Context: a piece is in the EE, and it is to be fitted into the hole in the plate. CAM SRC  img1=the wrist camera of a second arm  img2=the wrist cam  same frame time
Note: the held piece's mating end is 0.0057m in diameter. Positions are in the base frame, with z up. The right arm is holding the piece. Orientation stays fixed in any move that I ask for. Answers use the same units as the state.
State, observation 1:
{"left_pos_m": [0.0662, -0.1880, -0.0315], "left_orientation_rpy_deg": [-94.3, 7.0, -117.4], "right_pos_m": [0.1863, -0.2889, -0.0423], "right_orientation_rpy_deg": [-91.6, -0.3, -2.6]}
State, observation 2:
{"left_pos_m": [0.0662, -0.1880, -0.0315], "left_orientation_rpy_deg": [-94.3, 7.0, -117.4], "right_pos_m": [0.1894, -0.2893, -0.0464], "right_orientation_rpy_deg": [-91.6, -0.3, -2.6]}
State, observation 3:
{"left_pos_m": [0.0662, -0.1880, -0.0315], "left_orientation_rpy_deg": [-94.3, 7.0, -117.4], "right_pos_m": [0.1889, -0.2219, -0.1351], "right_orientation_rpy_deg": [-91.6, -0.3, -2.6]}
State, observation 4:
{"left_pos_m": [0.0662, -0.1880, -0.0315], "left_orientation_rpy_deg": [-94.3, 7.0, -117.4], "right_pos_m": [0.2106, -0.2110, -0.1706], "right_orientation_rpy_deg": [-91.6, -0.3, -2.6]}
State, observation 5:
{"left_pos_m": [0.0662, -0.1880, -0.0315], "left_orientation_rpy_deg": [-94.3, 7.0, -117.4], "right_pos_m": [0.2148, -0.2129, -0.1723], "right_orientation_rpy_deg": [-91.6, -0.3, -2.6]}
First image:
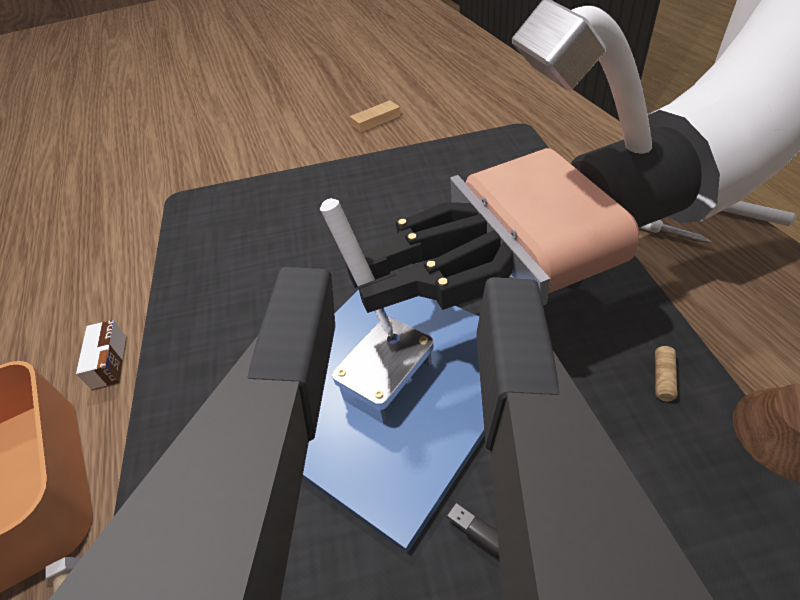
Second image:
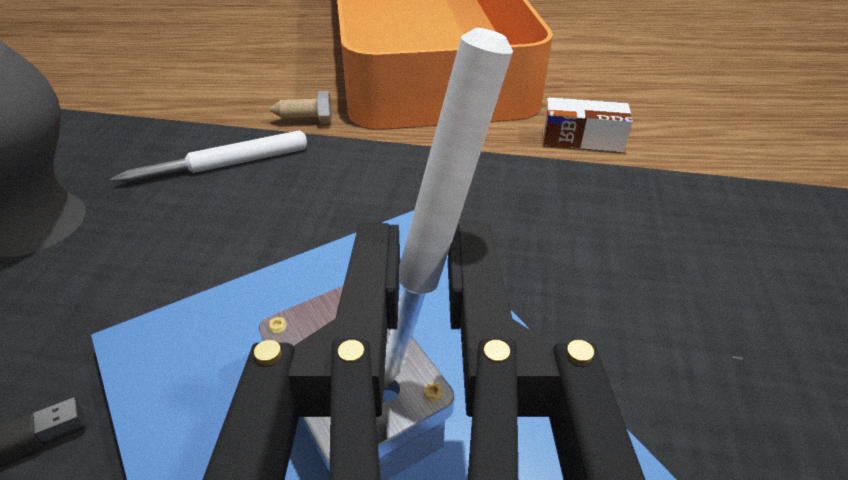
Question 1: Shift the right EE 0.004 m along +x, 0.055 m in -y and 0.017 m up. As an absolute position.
[0.2188, -0.2679, -0.1553]

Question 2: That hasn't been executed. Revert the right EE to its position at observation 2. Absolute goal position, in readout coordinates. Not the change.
[0.1894, -0.2893, -0.0464]
